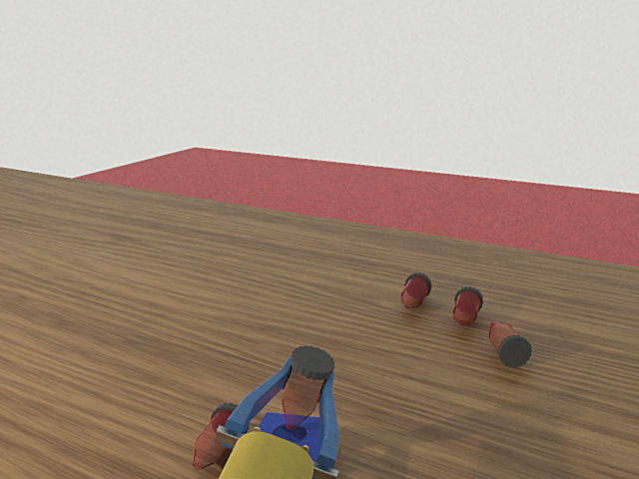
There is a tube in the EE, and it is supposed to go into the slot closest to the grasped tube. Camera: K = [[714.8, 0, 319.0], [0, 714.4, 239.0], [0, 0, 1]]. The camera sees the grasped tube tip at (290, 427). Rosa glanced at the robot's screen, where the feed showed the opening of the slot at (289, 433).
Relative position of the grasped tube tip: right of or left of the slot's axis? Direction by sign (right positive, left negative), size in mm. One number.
1
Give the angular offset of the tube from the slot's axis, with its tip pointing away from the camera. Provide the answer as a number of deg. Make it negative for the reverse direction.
8
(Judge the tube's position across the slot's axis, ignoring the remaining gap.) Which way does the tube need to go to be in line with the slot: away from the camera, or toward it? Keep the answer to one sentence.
It needs to go toward the camera.
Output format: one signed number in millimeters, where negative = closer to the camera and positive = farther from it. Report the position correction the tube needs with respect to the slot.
-3
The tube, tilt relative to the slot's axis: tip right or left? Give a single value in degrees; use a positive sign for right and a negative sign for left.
-18
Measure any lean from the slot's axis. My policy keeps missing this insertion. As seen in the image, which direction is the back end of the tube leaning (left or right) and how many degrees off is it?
Right, 18 degrees
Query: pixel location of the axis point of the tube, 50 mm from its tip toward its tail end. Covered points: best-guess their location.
(306, 379)
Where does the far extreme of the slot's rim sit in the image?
(289, 423)
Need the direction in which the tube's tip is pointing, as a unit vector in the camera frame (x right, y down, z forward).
[-0.28, 0.87, 0.41]
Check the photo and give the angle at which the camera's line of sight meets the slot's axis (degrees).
57 degrees
